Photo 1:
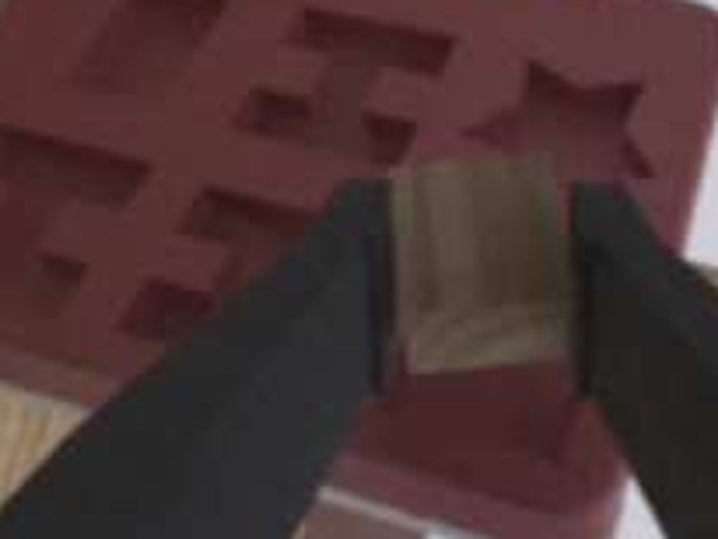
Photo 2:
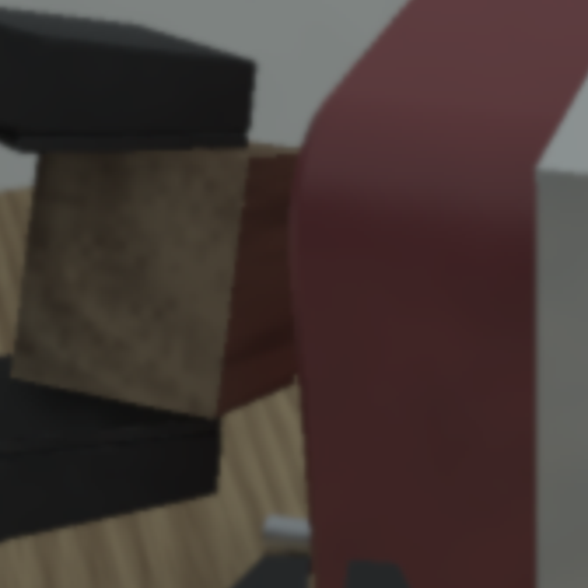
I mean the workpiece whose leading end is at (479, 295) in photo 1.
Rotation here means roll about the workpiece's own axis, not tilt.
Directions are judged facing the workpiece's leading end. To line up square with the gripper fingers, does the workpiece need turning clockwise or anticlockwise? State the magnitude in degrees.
7 degrees anticlockwise

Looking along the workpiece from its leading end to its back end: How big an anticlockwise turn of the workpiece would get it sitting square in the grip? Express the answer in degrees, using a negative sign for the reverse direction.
7

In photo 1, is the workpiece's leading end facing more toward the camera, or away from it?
away

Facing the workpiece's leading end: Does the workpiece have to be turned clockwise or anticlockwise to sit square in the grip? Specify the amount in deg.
7 degrees anticlockwise

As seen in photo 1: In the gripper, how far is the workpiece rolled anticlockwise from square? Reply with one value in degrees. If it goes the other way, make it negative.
7
